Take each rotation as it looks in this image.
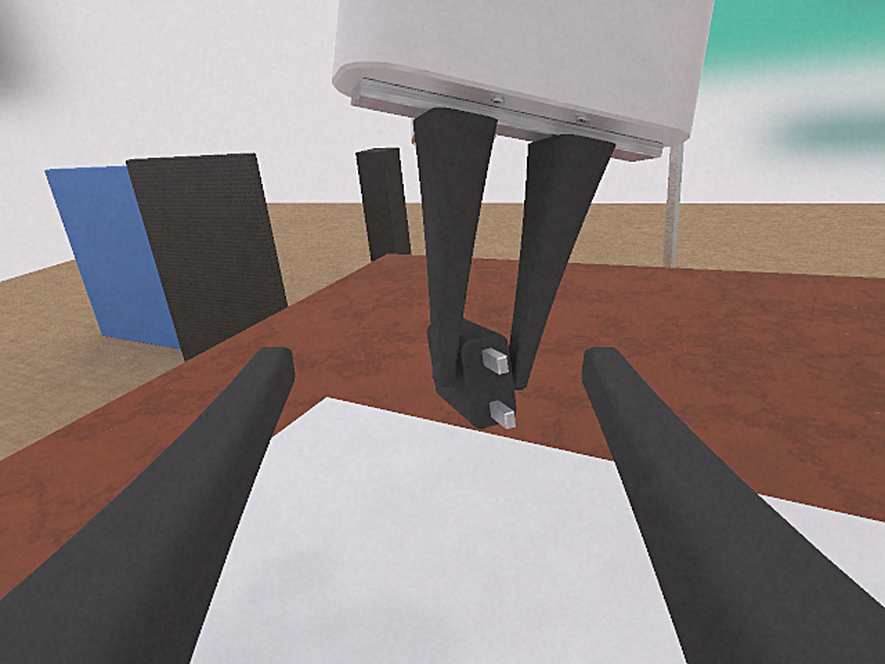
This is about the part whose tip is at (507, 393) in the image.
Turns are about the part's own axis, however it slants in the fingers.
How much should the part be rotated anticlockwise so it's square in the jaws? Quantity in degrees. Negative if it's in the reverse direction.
-16.6
